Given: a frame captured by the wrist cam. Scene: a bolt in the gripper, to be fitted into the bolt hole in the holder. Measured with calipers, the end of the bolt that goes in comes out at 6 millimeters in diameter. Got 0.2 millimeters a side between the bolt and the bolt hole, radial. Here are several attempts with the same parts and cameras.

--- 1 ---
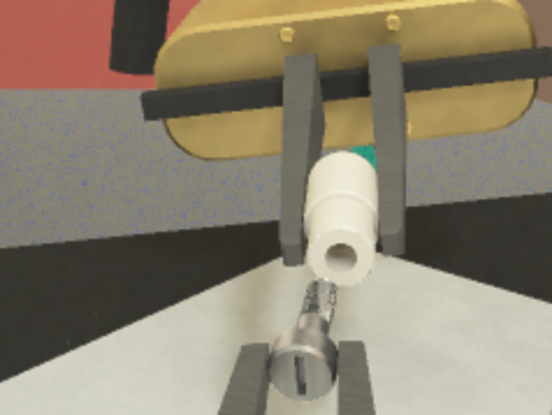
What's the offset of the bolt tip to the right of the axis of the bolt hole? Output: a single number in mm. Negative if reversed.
-3

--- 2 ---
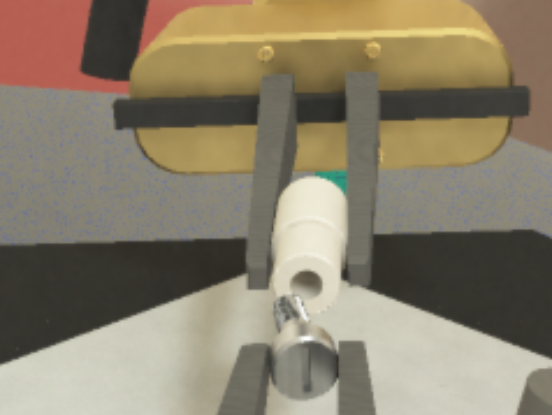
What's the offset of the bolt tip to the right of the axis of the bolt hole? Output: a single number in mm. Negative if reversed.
-3

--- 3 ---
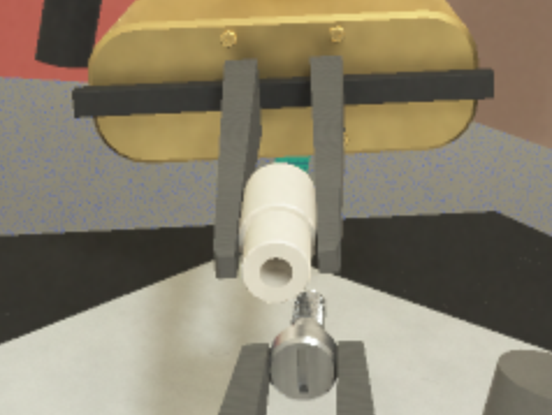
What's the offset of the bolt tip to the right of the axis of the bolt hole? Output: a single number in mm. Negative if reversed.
6

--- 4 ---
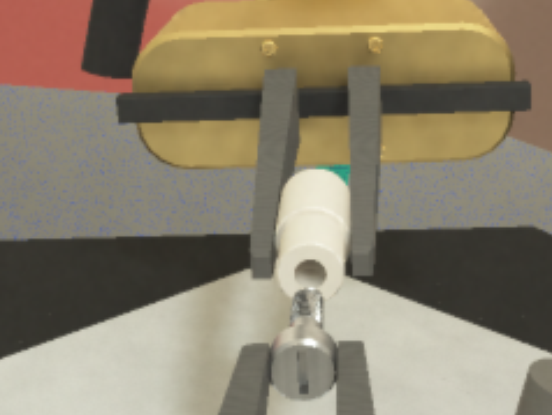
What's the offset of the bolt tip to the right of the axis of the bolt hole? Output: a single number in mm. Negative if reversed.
0

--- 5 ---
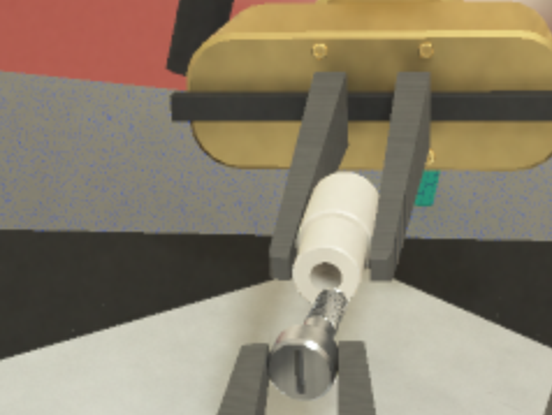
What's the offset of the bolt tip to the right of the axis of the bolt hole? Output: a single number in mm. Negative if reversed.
2

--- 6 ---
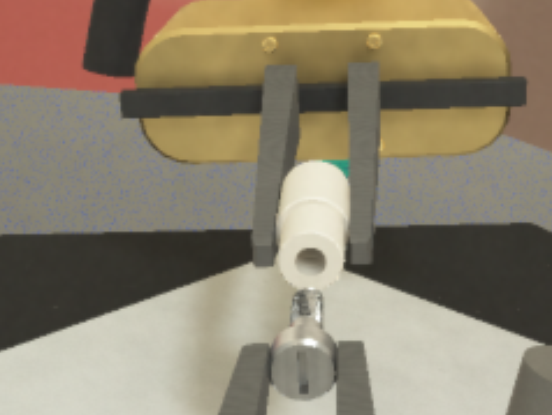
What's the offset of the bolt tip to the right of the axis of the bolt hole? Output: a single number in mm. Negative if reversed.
0

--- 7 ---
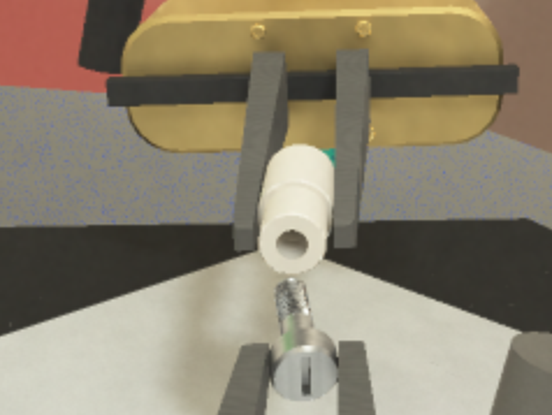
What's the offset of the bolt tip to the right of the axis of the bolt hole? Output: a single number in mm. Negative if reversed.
1

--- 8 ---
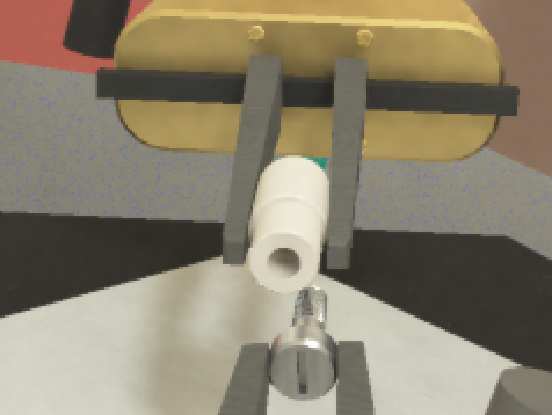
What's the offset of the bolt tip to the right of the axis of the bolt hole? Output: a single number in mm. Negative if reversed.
6
